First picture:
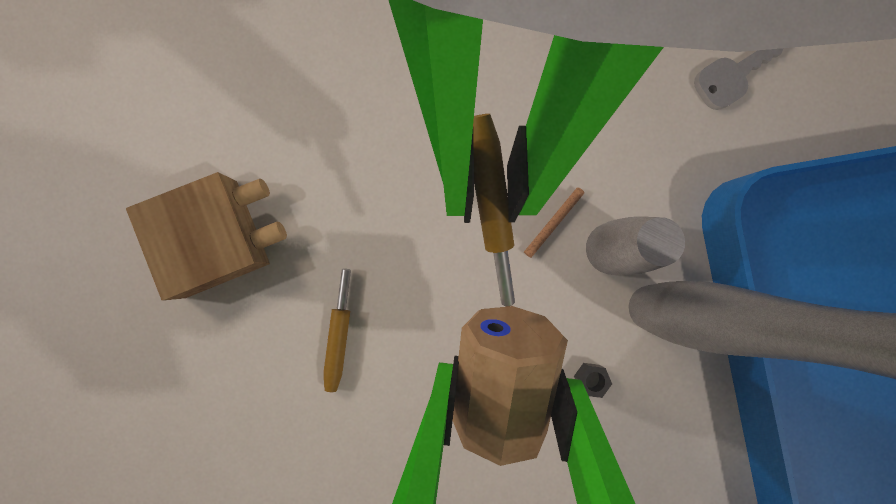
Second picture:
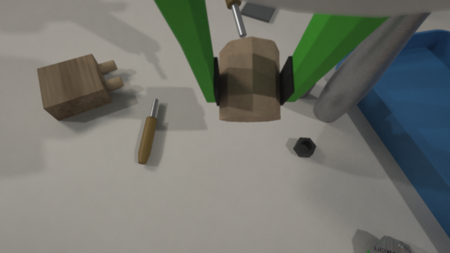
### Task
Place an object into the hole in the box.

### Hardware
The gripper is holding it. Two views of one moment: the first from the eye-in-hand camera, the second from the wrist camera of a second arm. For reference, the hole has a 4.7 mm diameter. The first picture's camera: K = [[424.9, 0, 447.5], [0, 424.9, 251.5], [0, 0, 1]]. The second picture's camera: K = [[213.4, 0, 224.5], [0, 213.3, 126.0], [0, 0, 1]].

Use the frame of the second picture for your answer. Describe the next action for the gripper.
Tilt the object's back end 15° right, pivoting on its tip. Shift the object 3 mm left and 1 mm closer to the camera. Then guide it straight in.
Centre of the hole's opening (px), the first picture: (495, 327)
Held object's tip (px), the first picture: (508, 304)
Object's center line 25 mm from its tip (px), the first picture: (495, 222)
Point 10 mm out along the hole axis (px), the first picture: (499, 297)
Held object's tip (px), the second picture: (243, 36)
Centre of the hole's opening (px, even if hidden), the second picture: (238, 49)
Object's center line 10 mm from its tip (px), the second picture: (238, 18)
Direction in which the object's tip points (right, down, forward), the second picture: [0.26, 0.96, -0.05]
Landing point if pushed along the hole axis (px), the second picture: (243, 50)
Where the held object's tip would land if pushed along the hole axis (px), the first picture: (505, 326)
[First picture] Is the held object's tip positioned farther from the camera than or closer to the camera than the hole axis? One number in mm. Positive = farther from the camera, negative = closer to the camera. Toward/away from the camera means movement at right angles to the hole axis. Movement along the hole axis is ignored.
2
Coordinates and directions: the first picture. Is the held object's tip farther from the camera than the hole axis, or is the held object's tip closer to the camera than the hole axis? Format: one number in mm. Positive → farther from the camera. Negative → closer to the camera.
2
